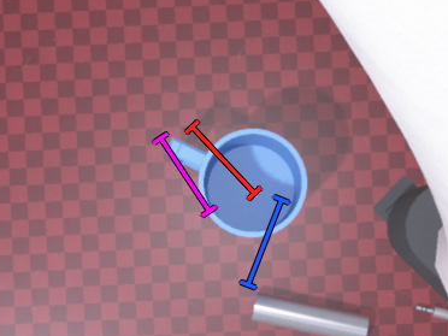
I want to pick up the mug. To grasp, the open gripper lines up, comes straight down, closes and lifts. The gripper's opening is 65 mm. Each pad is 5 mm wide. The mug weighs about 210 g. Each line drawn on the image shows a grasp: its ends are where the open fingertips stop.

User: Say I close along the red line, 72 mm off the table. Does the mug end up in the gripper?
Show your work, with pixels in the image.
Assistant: Open fingertips: (192, 126) and (254, 193)
Way in: clear.
The fingers overlap it by 20 mm from their tips.
Width at the pads: 4 mm
Once gripped, the pads press on it head-on.
Weight: about 210 g
Center of mass: (244, 182), 30 mm horizontally from the middle of where it's gripped
The pads can hold that.
Answer: Yes.
